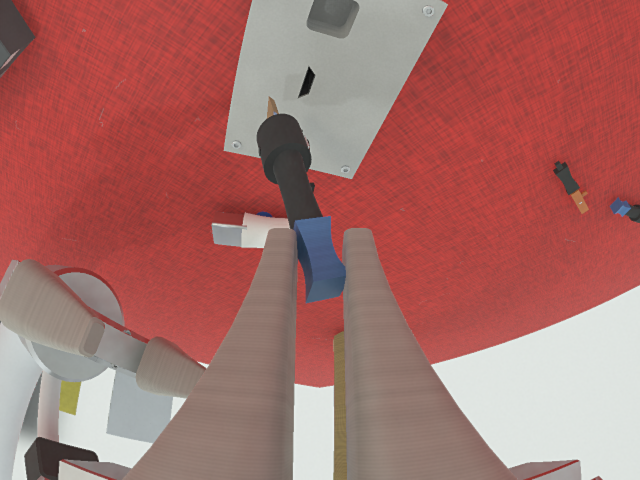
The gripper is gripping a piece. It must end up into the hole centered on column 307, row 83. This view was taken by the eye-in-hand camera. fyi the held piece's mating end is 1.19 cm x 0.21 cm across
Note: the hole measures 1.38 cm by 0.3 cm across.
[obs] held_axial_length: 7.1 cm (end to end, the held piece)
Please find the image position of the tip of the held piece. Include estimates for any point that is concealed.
[270, 108]
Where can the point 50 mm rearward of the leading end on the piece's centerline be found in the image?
[304, 217]
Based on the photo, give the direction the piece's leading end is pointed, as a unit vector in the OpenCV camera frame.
[-0.28, -0.83, 0.49]
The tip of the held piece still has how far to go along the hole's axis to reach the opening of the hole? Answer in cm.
1.26 cm
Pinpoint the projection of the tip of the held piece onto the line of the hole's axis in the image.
[306, 99]
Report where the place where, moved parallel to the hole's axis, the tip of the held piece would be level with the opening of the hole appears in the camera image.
[274, 92]
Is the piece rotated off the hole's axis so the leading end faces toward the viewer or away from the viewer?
toward
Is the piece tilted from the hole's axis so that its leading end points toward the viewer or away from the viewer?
toward
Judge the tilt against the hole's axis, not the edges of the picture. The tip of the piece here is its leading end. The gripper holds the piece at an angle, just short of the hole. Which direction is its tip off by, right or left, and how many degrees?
Left, 17 degrees
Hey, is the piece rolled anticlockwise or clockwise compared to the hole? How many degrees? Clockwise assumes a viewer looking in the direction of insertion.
anticlockwise, 8°
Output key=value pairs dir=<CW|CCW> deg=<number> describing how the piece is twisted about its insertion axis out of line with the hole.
dir=CCW deg=8
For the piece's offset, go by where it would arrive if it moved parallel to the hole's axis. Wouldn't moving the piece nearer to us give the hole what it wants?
Yes
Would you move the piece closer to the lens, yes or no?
Yes
